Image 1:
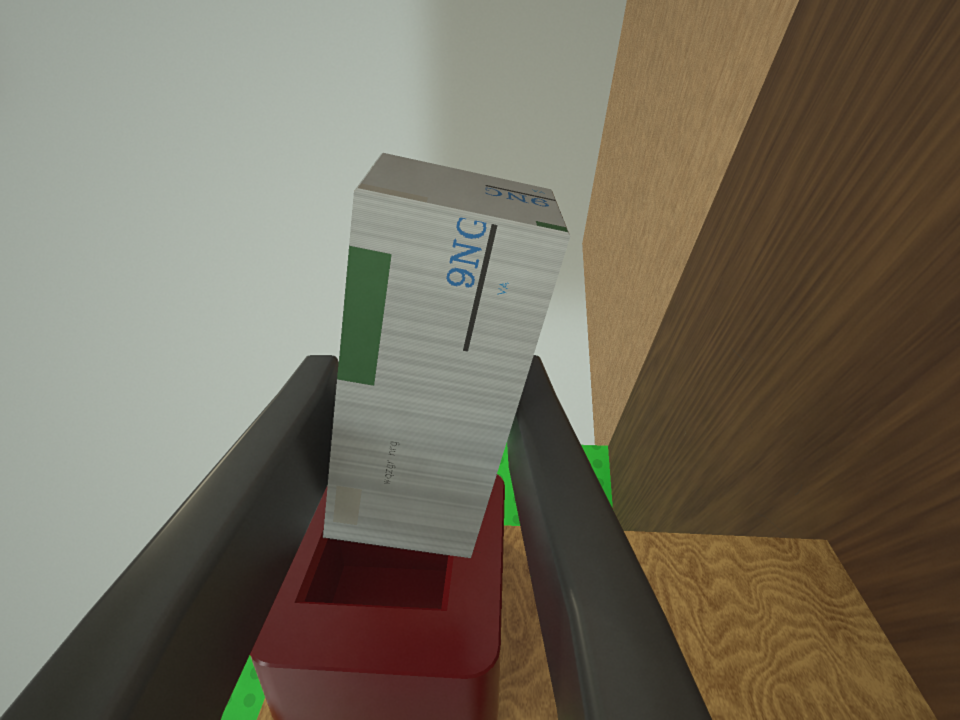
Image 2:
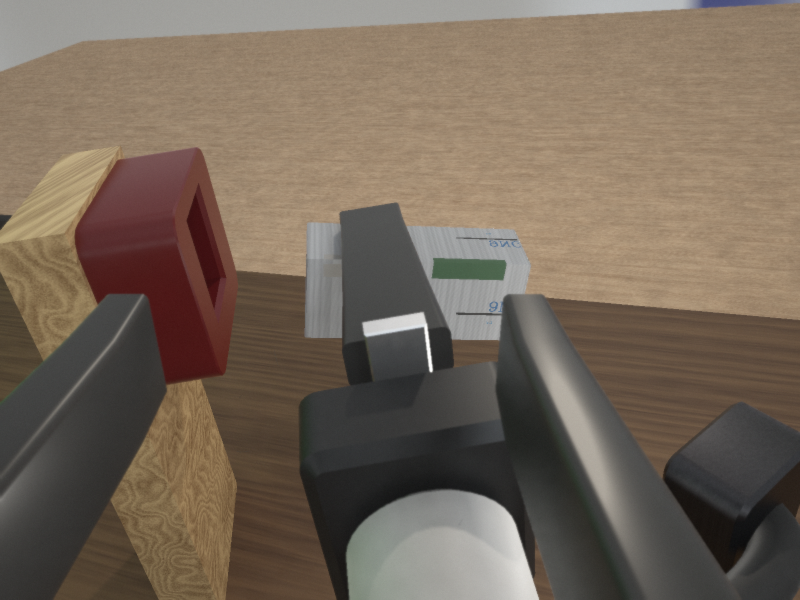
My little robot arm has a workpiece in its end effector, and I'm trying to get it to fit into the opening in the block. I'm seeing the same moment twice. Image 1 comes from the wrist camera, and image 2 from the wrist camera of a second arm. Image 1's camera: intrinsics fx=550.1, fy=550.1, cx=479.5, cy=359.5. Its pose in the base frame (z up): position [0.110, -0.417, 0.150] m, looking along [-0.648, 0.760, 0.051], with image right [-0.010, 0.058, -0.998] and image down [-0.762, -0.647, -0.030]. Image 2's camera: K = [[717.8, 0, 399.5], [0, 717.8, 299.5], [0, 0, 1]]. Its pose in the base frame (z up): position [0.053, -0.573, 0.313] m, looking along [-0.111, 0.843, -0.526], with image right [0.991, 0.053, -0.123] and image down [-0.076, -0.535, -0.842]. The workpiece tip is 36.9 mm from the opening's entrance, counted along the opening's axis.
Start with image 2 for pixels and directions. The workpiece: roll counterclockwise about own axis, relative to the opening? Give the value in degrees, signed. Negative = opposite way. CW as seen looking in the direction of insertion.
3
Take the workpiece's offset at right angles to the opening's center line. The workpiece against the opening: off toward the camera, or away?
toward the camera
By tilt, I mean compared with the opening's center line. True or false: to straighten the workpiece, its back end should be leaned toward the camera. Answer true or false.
true
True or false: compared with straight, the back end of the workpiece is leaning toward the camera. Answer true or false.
false
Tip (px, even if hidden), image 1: x=404, y=505
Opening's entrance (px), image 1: x=383, y=555
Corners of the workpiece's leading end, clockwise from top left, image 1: x=348, y=460, x=470, y=479, x=468, y=557, x=325, y=537
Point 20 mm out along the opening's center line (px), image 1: x=377, y=510
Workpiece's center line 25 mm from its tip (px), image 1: x=418, y=434
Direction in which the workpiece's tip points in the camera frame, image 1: [-0.21, 0.83, 0.52]
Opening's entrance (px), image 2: x=208, y=252
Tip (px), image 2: x=305, y=279
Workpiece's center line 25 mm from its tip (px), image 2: x=368, y=281
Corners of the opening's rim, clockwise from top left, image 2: x=199, y=188, x=225, y=276, x=217, y=317, x=188, y=223
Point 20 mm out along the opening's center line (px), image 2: x=258, y=244
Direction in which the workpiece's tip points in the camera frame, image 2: [-0.99, -0.02, -0.13]
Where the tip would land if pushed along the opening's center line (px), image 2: x=212, y=295
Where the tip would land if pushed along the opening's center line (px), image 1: x=413, y=595
